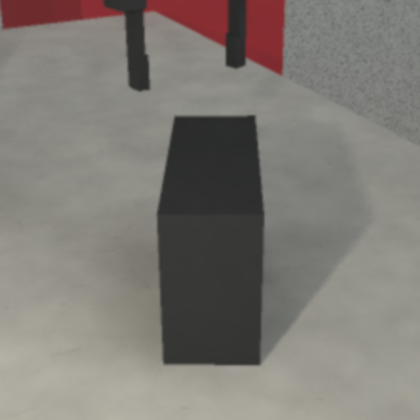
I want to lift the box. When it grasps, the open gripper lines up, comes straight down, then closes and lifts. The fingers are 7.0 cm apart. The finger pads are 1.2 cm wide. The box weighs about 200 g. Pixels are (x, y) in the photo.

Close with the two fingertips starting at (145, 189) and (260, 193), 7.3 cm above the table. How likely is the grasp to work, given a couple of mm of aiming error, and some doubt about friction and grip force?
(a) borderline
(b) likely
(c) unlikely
a
